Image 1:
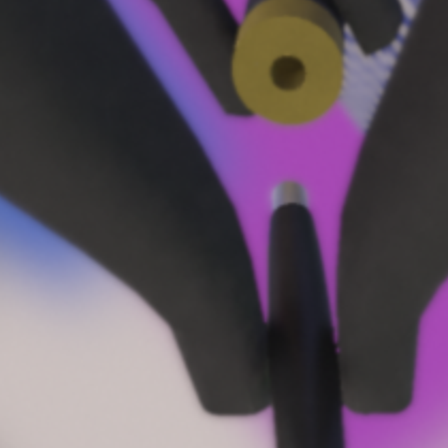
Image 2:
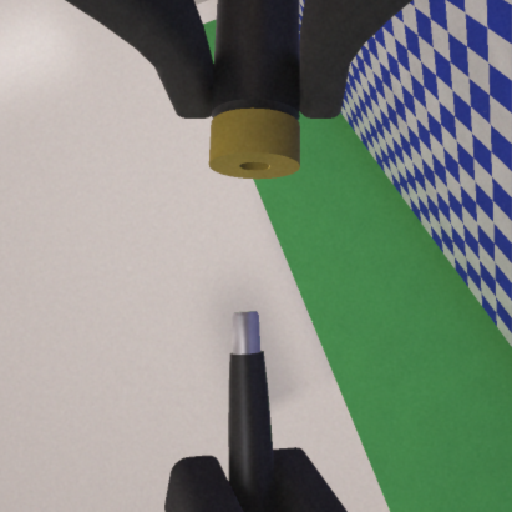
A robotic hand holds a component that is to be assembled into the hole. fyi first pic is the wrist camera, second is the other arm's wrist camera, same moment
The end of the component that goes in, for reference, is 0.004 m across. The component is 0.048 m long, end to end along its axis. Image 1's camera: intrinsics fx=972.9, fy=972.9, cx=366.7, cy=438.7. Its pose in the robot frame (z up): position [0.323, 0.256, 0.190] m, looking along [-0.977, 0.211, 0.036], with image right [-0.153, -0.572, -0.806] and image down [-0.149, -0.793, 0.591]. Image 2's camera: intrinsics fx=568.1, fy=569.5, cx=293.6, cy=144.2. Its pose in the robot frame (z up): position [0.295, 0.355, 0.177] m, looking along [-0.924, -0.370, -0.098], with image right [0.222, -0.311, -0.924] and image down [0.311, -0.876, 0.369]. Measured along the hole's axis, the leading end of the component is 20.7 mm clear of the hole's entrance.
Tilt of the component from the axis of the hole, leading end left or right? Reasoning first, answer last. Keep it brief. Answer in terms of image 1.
Leading end at (289, 193)
30 mm back along its center line: (305, 380)
If it were straight, that would be at (271, 369)
The difference has a component of 34.8 px right
At about 11.36 px/mm, that's 34.8 / 11.36 = 3.1 mm
Its back end leans asin(3.1 / 30) = 6° that way, so its leading end points left
So: left
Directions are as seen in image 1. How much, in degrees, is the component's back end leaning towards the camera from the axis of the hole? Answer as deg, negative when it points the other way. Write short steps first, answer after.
Leading end at (289, 193)
30 mm back along its center line: (305, 380)
If it were straight, that would be at (271, 369)
The difference has a component of 8.8 px away from the camera
At about 8.63 px/mm, that's 8.8 / 8.63 = 1.0 mm
Its back end leans asin(1.0 / 30) = 2° that way, so its leading end points towards the camera
So: -2
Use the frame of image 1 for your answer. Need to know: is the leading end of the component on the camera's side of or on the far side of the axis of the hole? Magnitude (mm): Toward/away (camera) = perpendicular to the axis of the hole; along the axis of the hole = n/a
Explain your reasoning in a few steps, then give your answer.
Image 1: leading end at (289, 193), hole at (288, 73)
Image 2: leading end at (245, 311), hole at (254, 166)
Let g be the gap along the axis, d the offset away from image 1's camera, and s the offset to the right in image 1
s ≈ 1.6 mm
In image 1 it looks 12.2 mm out along the axis: 0.4 g + 0.91 d - 0.01 s = 12.2
In image 2 it looks 21.1 mm out along the axis: 0.96 g + 0.25 d + 0.16 s = 21.1
Solving: g = 20.6 mm, d = 4.4 mm
So: far side, 4.4 mm
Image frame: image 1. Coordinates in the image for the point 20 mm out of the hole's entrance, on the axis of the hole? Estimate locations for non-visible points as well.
(278, 152)
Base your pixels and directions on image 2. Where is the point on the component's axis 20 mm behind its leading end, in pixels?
(251, 463)
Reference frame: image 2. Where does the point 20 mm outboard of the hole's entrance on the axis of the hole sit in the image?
(251, 304)
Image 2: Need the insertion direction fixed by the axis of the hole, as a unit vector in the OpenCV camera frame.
[0.00, -0.94, 0.33]
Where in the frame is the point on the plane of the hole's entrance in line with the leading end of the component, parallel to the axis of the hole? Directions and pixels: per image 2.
(248, 174)
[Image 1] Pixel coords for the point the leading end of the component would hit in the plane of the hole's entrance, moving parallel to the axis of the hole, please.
(298, 107)
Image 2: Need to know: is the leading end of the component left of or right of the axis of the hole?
left
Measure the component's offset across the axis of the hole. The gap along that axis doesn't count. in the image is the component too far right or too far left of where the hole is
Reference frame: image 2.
too far left
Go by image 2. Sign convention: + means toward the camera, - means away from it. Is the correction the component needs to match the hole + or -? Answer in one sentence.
The correction is +.
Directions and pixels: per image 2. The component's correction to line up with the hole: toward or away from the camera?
Toward
